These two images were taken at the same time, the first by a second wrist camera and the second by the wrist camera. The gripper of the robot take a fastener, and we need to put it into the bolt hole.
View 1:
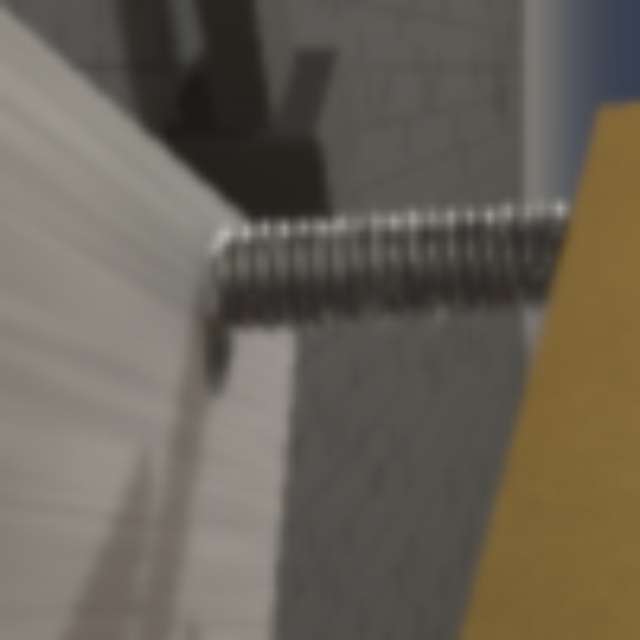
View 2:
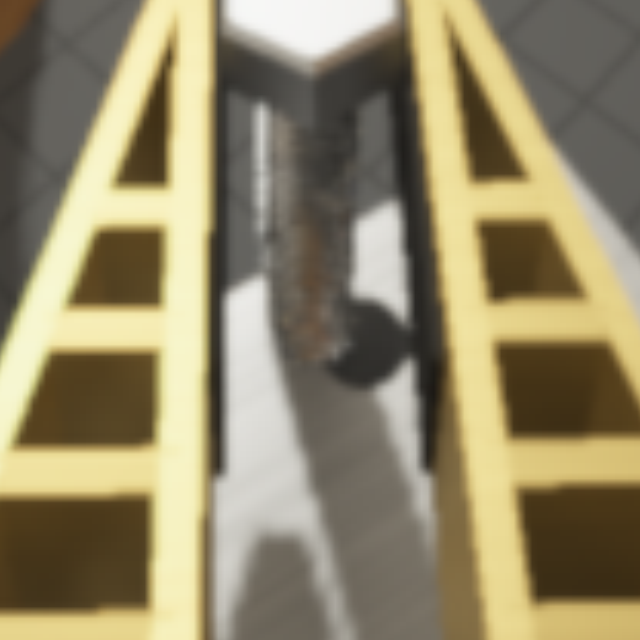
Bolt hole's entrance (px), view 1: (220,340)
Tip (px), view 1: (218,281)
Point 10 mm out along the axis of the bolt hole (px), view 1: (357,335)
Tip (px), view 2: (309,321)
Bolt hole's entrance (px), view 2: (362,341)
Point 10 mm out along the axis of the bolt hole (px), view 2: (369,285)
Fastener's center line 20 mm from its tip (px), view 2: (309,197)
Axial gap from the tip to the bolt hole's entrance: 0.3 mm
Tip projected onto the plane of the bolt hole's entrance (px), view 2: (308,323)
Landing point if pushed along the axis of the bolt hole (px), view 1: (214,281)
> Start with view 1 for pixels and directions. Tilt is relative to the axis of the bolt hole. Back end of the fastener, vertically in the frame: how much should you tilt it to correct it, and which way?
2°, down
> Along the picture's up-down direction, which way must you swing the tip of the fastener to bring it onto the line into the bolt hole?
Upward
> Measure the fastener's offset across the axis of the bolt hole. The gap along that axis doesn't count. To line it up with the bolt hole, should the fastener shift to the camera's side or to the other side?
the other side
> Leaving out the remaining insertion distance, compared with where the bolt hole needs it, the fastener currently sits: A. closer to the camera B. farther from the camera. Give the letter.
A
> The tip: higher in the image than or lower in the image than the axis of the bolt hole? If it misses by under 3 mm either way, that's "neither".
Higher
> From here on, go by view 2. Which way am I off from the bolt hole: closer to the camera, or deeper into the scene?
Deeper into the scene.
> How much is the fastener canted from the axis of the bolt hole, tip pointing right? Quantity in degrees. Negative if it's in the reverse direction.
2
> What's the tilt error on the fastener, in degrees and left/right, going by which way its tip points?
2° right
